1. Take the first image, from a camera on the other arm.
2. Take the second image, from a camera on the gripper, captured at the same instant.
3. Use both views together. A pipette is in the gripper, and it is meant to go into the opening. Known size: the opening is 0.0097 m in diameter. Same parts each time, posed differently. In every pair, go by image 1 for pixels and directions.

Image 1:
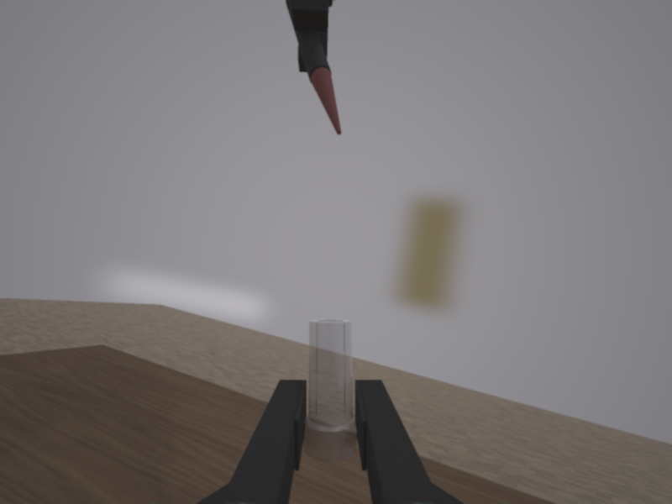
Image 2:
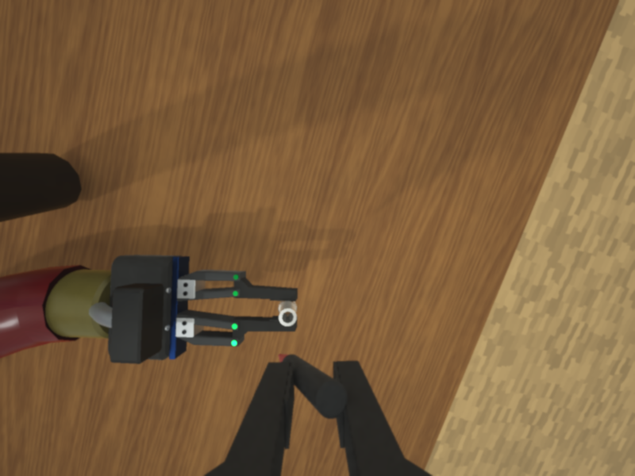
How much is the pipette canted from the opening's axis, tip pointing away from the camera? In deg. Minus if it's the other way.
-11
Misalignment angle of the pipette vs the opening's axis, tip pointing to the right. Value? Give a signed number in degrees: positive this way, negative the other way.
14
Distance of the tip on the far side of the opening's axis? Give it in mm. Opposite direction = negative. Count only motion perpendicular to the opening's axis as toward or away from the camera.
-5
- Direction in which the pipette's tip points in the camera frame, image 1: [0.24, 0.91, -0.35]

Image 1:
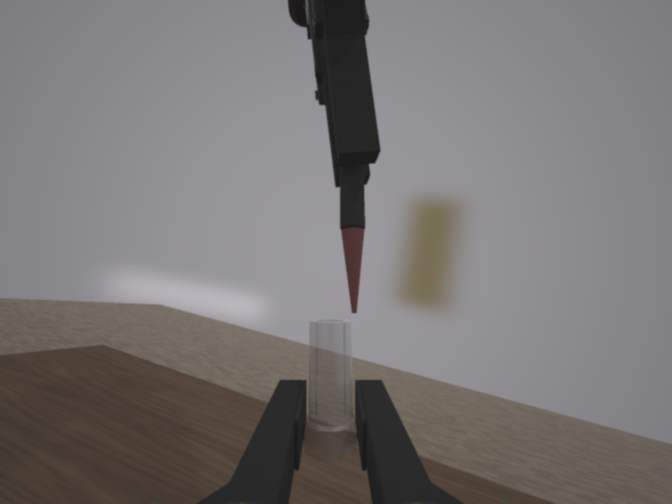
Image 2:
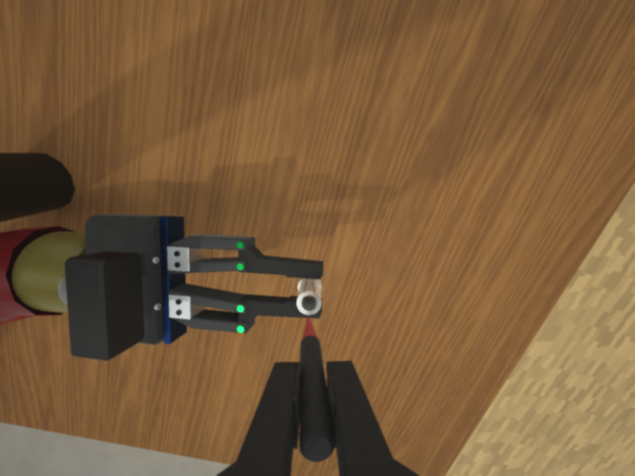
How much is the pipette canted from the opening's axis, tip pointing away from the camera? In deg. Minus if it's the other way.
-2
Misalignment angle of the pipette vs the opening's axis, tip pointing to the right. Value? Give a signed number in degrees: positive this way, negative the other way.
0
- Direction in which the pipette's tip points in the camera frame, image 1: [0.00, 0.98, -0.21]

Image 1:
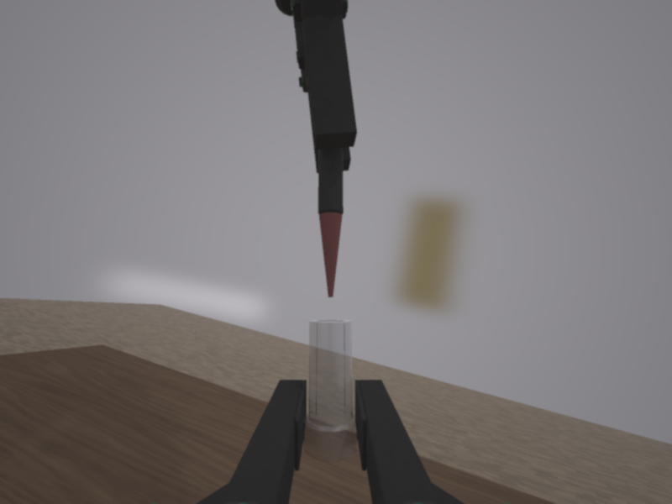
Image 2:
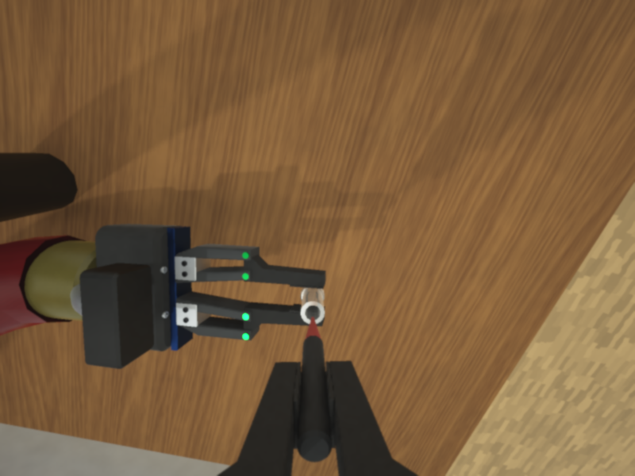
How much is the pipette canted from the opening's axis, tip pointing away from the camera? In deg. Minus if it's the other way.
0
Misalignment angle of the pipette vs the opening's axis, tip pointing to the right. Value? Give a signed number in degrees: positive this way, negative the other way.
0
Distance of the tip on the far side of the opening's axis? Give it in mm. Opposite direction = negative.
0
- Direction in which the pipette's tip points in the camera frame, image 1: [0.00, 0.99, -0.17]

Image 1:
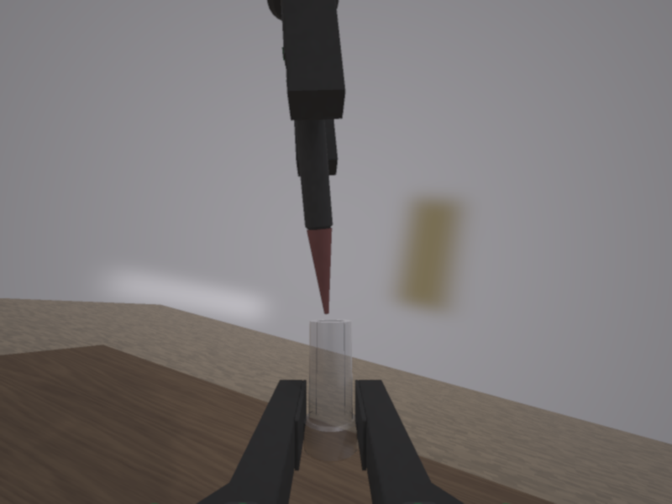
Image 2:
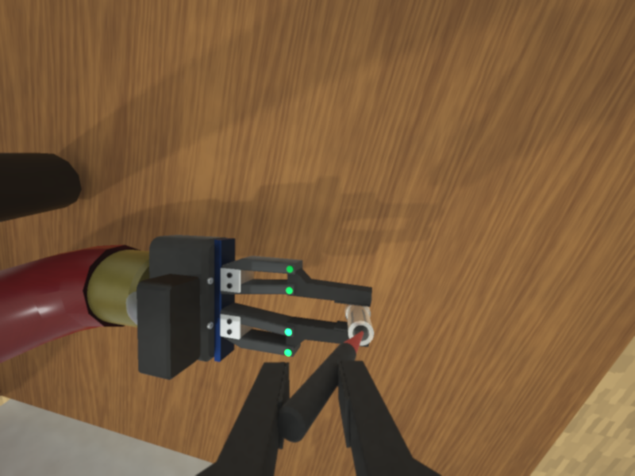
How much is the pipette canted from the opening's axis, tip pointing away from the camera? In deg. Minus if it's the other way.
18
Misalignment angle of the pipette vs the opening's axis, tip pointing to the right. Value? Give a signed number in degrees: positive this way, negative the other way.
5
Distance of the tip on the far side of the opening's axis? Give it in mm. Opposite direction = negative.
0
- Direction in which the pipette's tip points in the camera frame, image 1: [0.08, 0.99, 0.14]

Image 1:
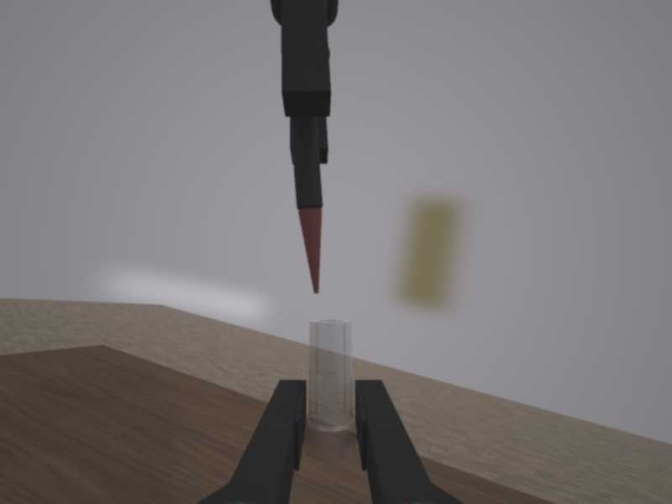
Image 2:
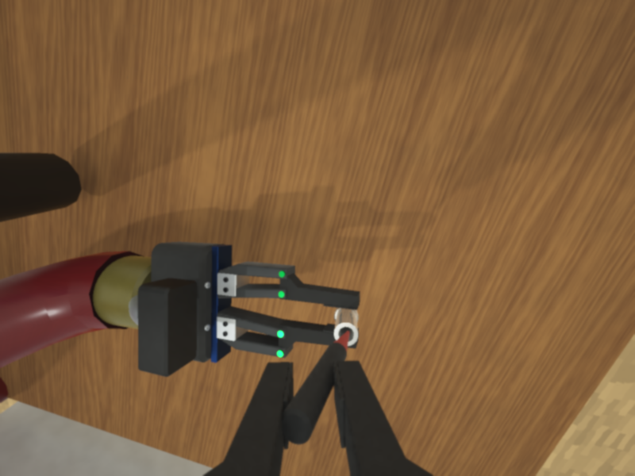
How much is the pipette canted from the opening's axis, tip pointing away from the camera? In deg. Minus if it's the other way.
10
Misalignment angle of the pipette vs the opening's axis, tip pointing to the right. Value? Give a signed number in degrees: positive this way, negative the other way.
5
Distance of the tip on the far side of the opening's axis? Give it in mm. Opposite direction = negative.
1
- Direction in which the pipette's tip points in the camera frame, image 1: [0.07, 1.00, 0.01]
